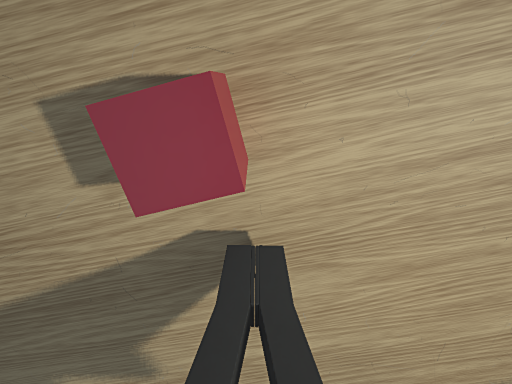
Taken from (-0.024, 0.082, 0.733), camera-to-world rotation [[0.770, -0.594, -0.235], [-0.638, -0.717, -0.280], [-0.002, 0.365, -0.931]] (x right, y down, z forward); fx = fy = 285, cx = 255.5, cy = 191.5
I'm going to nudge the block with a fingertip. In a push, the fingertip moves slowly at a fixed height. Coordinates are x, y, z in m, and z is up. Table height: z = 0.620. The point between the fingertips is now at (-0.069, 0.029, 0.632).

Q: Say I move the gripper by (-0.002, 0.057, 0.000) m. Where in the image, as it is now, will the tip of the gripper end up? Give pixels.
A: (150, 159)

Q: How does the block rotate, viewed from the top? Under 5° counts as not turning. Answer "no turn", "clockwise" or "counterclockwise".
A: clockwise

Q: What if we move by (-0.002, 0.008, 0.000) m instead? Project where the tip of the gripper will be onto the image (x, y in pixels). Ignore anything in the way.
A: (239, 250)
